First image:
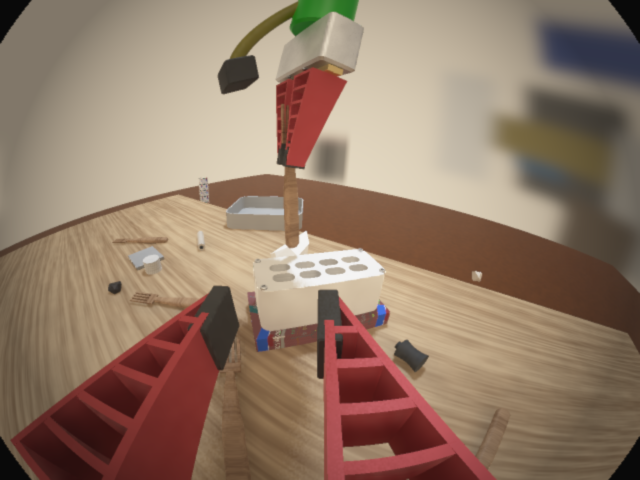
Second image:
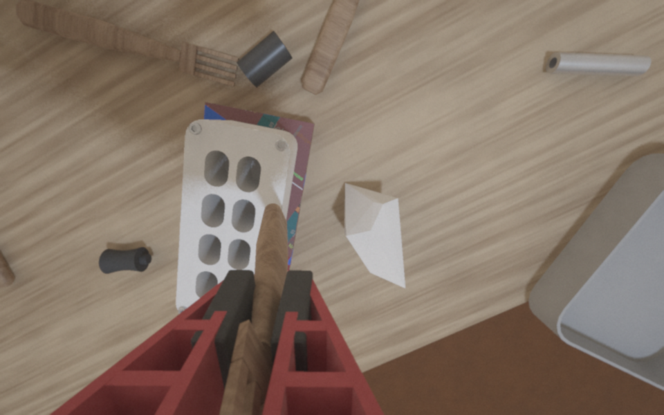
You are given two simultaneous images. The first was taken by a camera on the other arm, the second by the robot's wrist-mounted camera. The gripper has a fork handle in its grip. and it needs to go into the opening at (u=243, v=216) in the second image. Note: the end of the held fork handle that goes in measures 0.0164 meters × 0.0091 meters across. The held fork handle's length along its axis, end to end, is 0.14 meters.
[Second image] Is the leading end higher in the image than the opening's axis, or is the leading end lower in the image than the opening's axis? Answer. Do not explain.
Higher

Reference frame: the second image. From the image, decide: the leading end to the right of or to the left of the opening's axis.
Right

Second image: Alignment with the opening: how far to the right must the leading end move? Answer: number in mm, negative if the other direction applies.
-21

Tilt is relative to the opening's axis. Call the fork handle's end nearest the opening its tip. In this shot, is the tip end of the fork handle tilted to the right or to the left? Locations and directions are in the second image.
It's tilted to the left.

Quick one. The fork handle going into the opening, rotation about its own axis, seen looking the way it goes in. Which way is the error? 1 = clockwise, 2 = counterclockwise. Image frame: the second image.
2

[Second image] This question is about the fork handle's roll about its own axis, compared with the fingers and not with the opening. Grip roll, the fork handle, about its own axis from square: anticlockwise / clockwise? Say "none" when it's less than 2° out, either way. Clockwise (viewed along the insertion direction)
Anticlockwise

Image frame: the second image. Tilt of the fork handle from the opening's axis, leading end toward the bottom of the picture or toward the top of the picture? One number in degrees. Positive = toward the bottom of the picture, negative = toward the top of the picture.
0.5
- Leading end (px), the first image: (292,247)
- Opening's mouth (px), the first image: (305,264)
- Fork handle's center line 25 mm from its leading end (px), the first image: (291,223)
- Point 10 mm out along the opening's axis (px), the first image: (305,255)
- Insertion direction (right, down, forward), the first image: [-0.07, 0.91, 0.40]
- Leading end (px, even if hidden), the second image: (275,215)
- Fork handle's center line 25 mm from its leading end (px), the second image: (274,231)
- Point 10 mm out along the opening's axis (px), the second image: (238,221)
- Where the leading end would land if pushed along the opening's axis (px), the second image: (278,209)
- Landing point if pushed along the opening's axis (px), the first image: (292,256)
